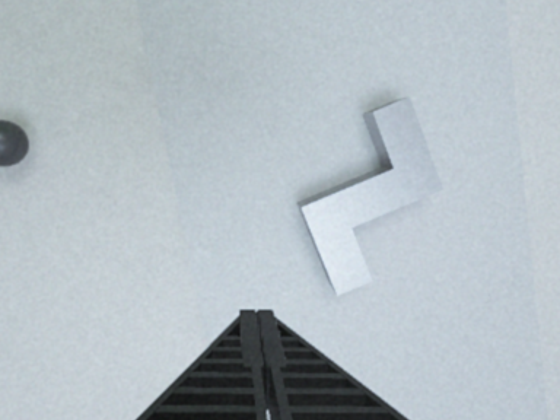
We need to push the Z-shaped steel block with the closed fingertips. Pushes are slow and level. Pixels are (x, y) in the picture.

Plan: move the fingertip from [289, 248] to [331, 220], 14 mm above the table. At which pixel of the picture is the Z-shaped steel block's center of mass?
[367, 196]

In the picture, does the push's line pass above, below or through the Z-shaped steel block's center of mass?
Through it

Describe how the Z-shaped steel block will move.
It slides along with almost no turn.
